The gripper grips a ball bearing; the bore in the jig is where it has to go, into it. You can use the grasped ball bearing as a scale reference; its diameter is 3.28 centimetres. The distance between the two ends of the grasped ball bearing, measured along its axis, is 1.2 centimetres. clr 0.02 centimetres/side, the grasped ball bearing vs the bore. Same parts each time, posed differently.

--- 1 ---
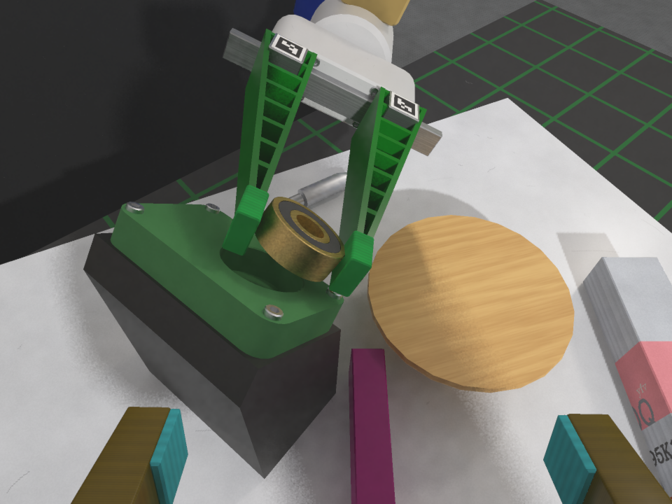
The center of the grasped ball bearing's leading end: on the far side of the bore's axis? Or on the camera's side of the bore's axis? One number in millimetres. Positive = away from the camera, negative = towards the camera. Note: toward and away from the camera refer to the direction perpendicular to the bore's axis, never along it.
-2.0
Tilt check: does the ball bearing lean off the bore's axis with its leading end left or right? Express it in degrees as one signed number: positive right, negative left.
-13
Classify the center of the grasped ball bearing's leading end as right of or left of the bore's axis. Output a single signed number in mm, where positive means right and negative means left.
+6.9
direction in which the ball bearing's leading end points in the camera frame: [-0.61, 0.72, 0.33]

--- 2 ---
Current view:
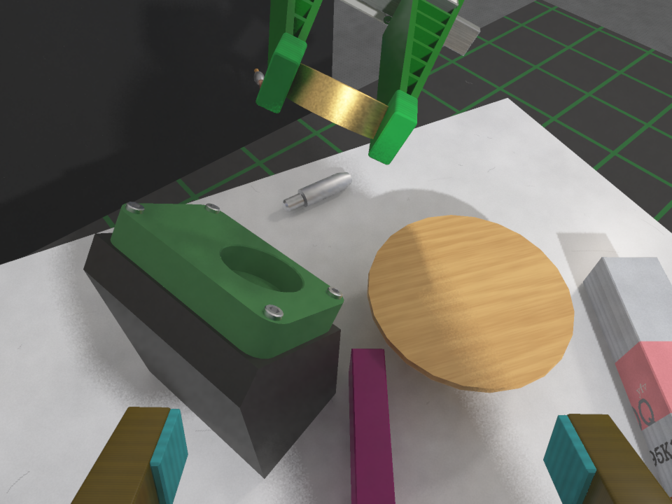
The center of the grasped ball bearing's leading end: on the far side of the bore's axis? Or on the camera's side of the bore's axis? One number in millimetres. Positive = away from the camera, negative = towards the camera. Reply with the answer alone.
0.0
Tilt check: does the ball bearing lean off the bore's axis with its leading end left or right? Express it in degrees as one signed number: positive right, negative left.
0
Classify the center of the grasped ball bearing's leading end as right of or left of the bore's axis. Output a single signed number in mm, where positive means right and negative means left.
0.0
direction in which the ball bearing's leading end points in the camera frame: [-0.42, 0.86, 0.29]

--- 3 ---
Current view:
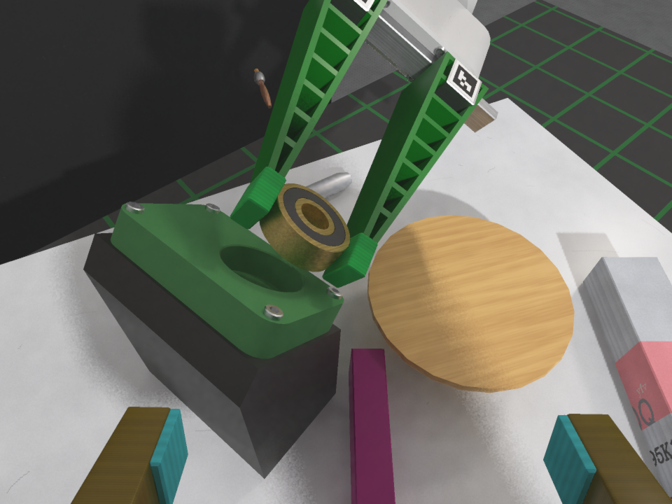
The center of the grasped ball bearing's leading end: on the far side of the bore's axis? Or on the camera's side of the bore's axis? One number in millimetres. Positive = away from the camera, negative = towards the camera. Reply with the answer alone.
+2.1
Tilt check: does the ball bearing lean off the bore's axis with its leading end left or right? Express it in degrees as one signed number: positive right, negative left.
-14
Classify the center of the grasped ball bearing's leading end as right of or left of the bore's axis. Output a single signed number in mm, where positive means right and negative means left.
+6.8
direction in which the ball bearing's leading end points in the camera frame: [-0.61, 0.62, 0.50]

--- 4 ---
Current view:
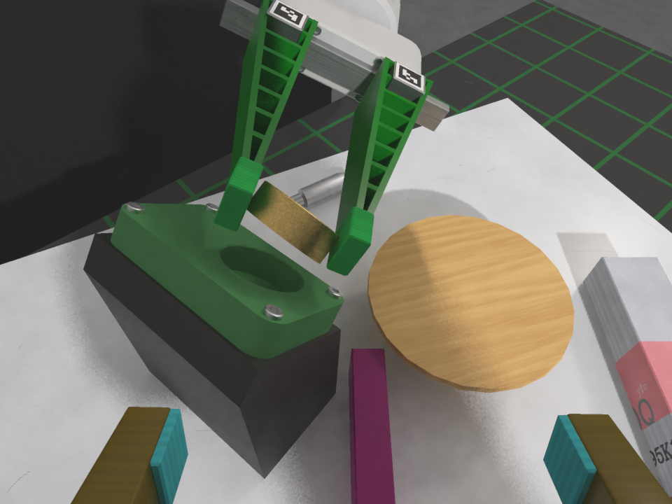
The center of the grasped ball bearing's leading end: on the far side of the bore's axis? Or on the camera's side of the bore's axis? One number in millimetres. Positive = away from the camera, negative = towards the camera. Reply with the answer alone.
-8.6
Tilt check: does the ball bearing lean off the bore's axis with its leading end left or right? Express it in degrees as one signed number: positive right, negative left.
-13
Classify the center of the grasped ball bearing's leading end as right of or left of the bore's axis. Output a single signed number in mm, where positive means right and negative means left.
+1.8
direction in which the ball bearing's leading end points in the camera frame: [-0.60, 0.80, -0.01]

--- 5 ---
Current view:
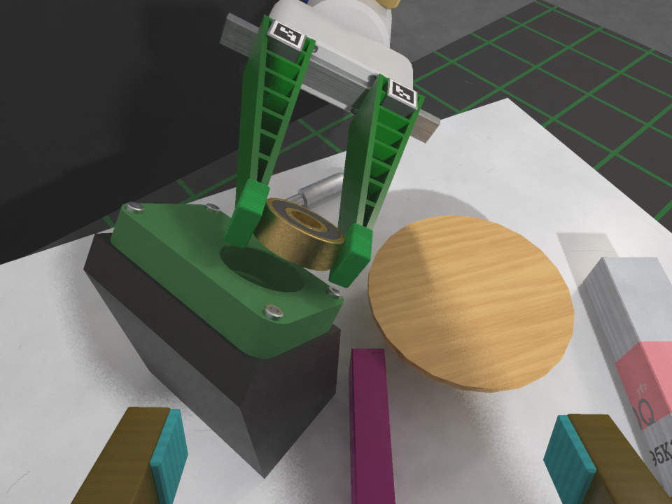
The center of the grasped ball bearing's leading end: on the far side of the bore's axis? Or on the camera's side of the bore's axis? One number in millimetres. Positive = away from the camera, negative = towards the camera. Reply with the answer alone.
+0.9
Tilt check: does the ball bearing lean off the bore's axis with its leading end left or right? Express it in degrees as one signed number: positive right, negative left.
-2
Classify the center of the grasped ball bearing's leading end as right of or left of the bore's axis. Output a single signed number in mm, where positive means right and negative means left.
+6.8
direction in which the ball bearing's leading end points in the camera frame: [-0.46, 0.84, 0.27]

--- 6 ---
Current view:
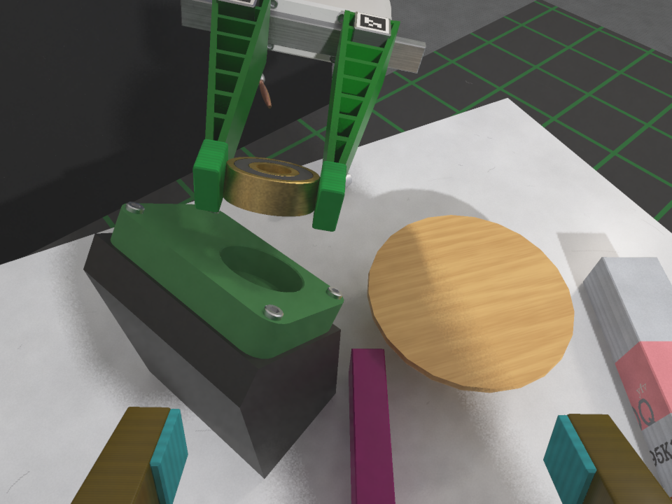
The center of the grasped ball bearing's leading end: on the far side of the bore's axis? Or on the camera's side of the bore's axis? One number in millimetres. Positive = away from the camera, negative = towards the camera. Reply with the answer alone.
-1.4
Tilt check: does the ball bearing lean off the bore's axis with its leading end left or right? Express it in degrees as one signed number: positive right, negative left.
+14
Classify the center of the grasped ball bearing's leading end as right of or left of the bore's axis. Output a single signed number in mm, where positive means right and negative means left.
-7.6
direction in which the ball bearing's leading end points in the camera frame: [-0.18, 0.92, 0.35]

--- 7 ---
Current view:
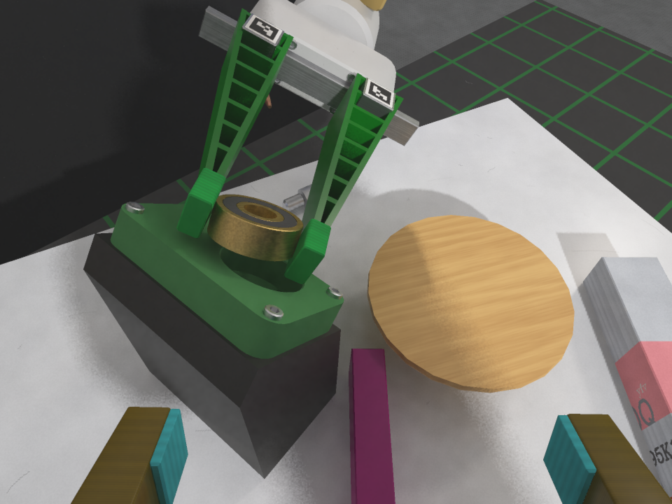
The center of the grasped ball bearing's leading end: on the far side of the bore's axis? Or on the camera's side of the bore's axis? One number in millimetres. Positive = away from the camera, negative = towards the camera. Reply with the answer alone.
-0.6
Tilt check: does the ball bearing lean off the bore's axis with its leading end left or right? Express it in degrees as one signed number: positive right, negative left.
+6
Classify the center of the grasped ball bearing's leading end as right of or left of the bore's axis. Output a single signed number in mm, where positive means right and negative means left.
-7.9
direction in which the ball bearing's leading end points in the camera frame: [-0.33, 0.89, 0.30]
